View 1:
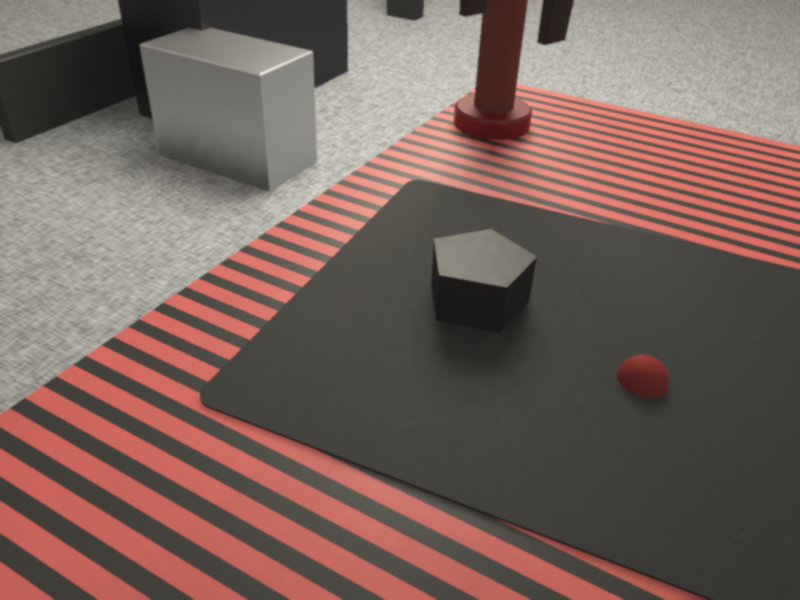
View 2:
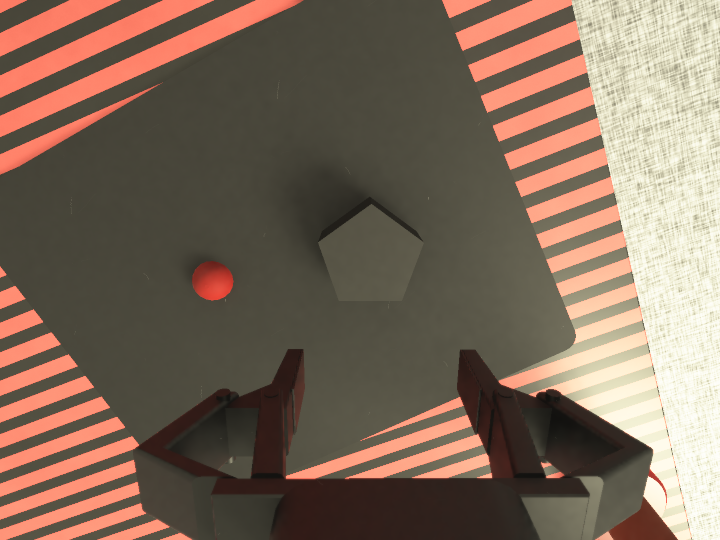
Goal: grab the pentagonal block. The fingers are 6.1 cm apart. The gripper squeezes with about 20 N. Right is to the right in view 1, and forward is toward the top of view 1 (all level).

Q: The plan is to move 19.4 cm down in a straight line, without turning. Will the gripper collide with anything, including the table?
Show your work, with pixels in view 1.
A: Path of the gripper's tip: (509, 27) to (479, 287)
Height above the table: 20.8 cm to 1.4 cm
After 16.7 cm, a finger hits the pentagonal block at (446, 243).
Answer: Yes
